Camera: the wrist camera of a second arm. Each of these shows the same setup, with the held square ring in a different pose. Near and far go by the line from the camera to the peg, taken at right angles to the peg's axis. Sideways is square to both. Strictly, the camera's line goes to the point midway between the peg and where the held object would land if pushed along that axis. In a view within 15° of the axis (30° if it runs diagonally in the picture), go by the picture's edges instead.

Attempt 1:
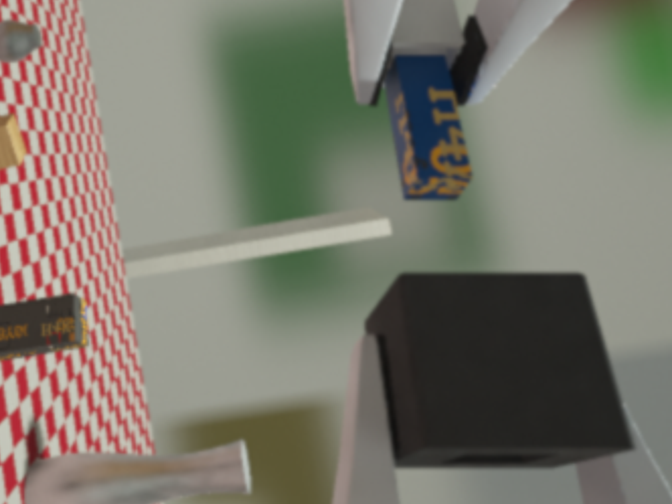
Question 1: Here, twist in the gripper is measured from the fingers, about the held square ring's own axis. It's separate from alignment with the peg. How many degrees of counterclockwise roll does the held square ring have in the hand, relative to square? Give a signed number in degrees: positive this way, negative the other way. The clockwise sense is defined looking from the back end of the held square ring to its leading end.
0
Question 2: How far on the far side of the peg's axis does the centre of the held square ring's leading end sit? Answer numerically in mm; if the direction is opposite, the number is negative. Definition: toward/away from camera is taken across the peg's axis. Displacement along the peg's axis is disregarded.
0.3
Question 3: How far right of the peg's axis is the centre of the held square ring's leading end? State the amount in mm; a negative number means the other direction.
0.8
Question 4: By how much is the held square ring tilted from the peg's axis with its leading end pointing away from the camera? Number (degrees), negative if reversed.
0
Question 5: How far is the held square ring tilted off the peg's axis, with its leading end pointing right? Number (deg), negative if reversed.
0
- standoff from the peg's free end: 17.7 mm

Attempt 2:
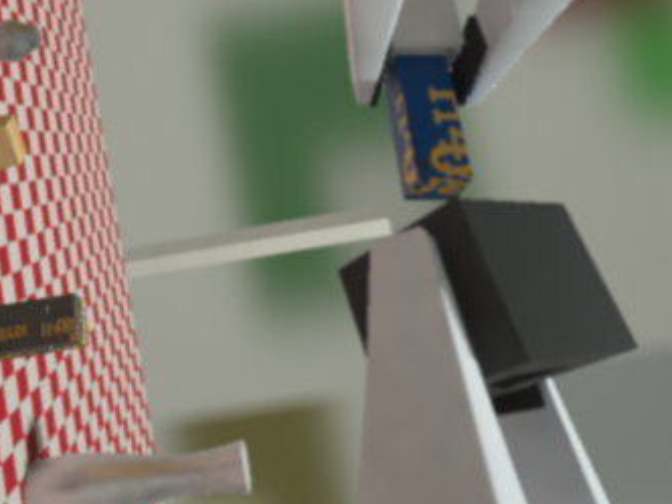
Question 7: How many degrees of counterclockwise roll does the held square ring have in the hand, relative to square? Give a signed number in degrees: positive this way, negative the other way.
24
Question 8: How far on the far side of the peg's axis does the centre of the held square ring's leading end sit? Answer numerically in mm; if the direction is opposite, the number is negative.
-2.7
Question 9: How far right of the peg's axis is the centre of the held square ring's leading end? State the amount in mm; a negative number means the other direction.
0.3
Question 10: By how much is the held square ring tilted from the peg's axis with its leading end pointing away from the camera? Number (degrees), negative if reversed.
-4
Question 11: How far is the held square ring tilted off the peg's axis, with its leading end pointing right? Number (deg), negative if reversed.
-11
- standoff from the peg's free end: 9.1 mm

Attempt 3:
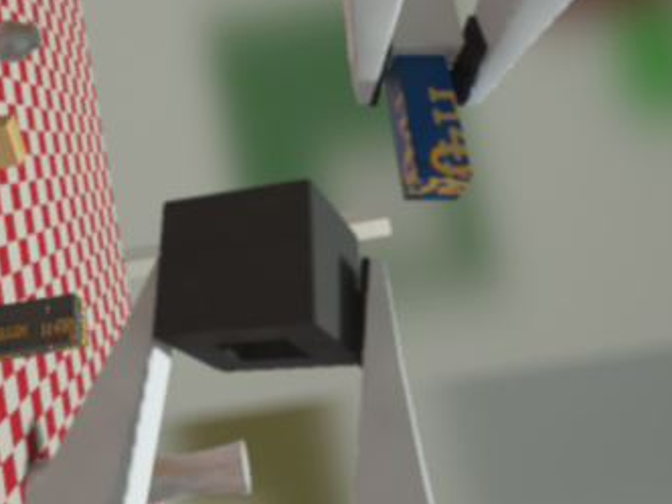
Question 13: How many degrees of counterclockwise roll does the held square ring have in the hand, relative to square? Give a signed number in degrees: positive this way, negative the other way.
13
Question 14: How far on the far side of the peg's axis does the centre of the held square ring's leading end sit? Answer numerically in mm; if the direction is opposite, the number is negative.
0.2
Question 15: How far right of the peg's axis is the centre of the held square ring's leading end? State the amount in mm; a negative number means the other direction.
-28.5
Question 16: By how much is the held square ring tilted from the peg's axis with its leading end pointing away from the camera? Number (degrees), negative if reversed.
1
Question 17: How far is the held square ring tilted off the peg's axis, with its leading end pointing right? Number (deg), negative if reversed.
3
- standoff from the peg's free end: 2.5 mm

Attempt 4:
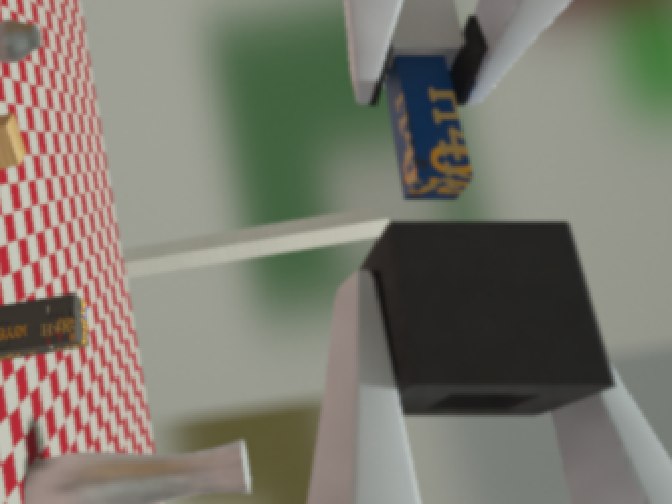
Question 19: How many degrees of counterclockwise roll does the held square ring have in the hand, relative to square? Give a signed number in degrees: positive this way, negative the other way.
16
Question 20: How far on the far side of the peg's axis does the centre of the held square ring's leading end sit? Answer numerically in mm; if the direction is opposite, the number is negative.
-1.3
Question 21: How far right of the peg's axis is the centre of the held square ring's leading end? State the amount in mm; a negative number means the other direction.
0.5
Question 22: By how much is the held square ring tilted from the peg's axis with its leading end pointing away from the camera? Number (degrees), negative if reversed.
0
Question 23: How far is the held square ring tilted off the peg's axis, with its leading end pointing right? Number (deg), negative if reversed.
0
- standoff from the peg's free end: 10.8 mm

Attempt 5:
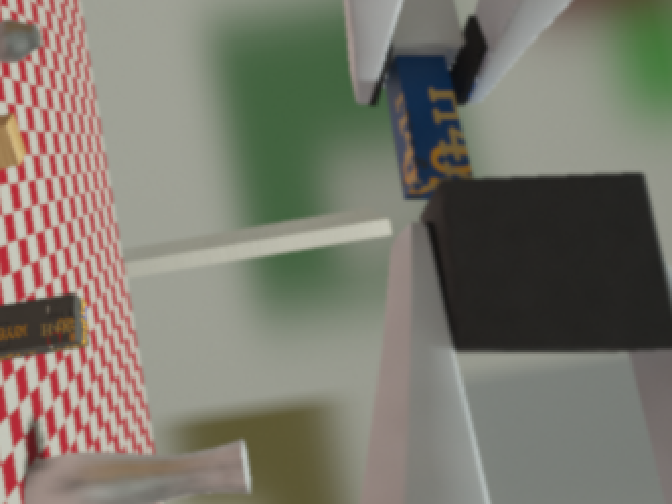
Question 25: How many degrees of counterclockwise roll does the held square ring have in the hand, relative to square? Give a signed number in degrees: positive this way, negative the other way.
17
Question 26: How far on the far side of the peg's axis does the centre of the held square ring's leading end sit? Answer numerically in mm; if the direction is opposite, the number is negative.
-6.1
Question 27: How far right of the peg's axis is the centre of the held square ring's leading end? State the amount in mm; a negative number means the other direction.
11.2
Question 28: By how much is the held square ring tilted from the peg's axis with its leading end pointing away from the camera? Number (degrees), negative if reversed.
-10
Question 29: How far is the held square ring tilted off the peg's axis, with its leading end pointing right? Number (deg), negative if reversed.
4
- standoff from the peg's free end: 5.6 mm

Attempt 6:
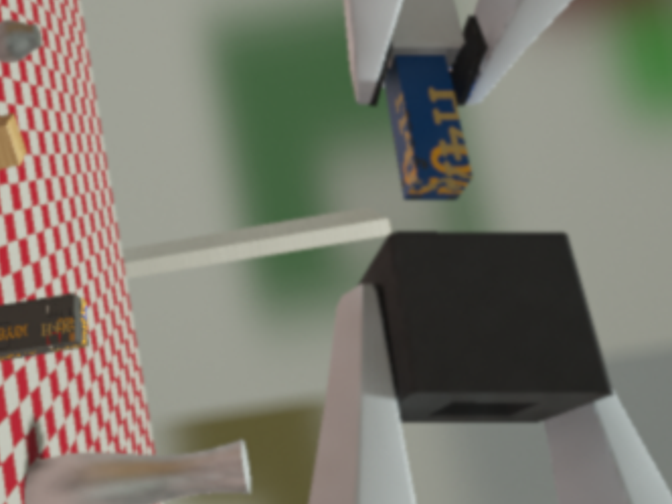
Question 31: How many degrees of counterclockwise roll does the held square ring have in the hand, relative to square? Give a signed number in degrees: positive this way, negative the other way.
17
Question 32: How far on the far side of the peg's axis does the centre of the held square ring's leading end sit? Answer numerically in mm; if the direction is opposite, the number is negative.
1.5
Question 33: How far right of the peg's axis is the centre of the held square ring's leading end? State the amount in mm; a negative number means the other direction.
0.3
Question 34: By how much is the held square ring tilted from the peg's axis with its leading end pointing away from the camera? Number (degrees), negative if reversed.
0
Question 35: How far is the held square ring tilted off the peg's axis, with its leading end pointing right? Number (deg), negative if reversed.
0
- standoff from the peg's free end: 11.4 mm

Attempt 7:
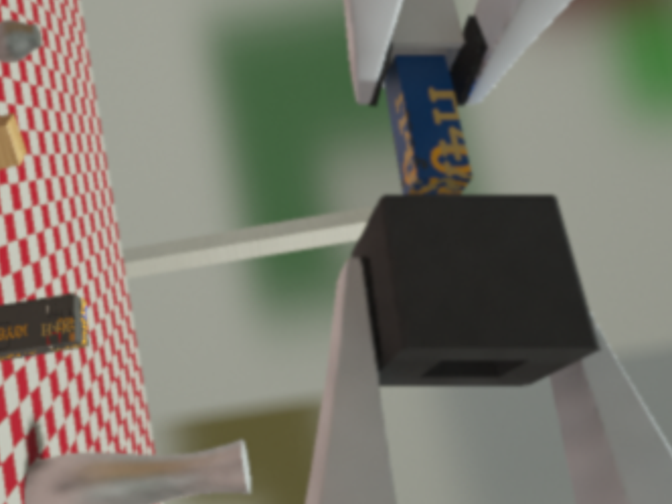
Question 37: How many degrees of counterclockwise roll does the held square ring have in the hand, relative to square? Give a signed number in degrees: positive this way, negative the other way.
0
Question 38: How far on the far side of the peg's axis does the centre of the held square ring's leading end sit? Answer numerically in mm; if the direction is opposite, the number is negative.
0.0
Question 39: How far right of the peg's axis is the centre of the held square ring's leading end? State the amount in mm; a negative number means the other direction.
0.0
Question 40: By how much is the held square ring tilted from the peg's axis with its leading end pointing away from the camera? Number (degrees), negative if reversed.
0
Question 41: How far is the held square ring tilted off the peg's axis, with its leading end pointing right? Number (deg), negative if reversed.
0
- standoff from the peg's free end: 6.4 mm
